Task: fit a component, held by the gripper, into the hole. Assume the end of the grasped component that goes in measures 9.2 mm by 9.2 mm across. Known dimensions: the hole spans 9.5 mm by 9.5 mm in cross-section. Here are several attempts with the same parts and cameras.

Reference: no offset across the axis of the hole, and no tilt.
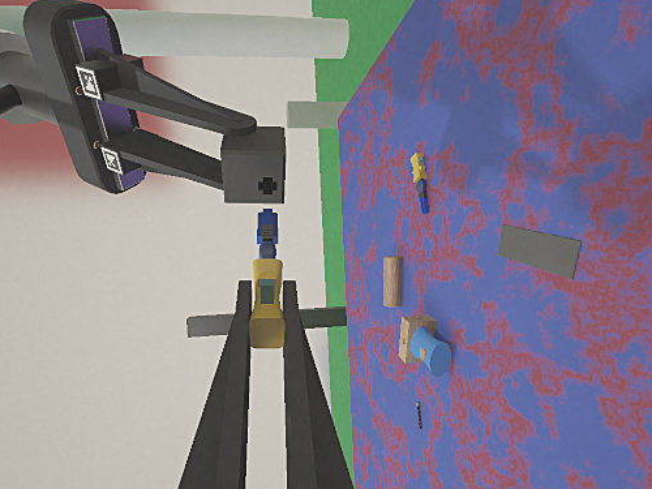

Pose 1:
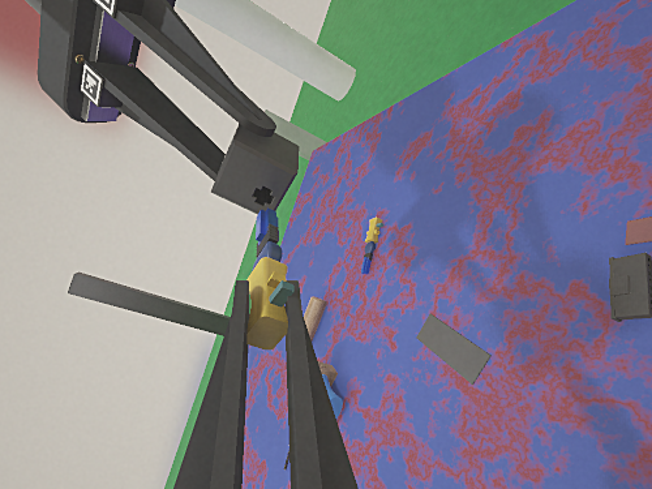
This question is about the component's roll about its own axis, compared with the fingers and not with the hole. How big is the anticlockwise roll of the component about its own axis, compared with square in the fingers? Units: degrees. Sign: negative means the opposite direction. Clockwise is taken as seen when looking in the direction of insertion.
-27

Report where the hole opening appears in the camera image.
[263, 196]

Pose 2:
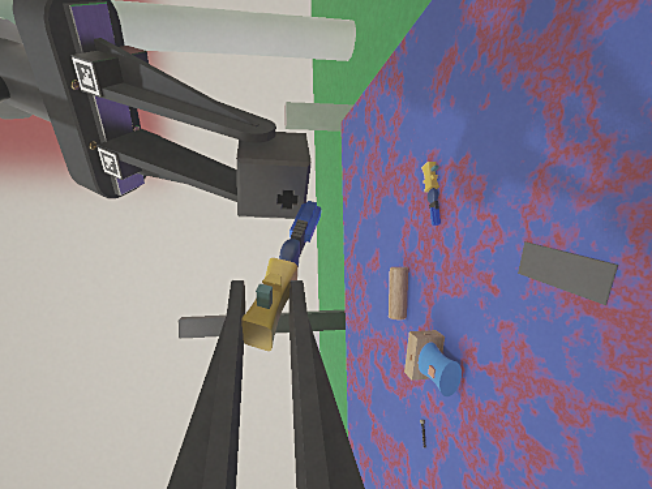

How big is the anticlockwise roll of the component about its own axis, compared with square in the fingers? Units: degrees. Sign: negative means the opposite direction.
+1

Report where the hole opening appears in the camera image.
[287, 199]

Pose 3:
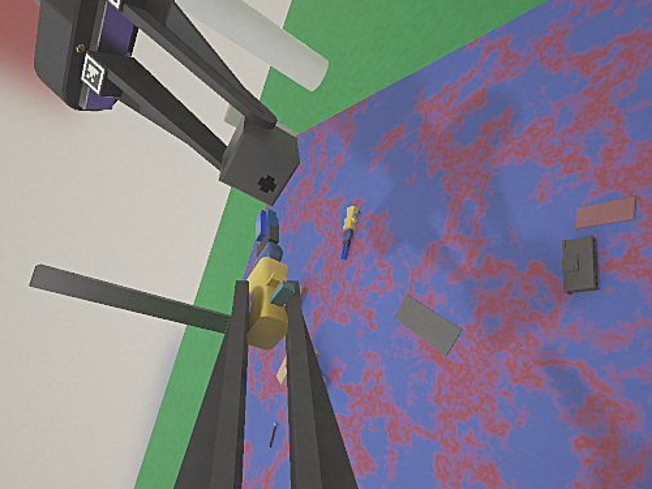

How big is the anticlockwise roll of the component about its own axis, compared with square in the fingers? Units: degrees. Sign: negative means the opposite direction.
-28

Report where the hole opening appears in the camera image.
[267, 184]

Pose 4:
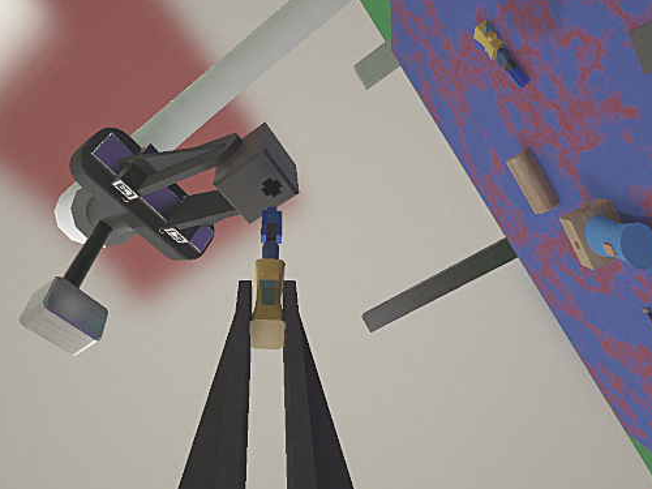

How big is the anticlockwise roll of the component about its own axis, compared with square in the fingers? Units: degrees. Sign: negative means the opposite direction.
-1

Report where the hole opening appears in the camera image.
[272, 187]

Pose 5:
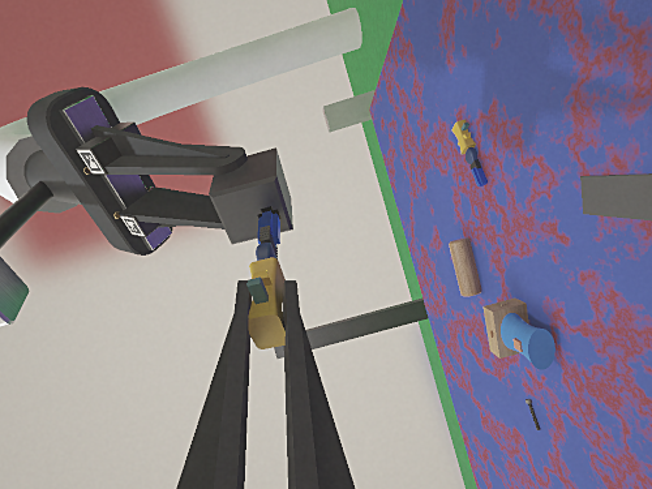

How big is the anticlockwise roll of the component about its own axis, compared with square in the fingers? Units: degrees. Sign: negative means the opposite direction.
+17

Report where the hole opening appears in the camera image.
[269, 216]

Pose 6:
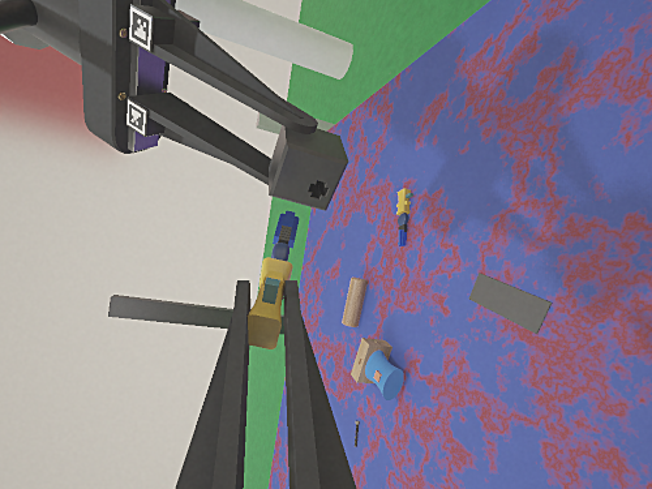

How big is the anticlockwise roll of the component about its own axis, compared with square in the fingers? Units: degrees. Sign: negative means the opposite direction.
-7

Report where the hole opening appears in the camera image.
[318, 190]
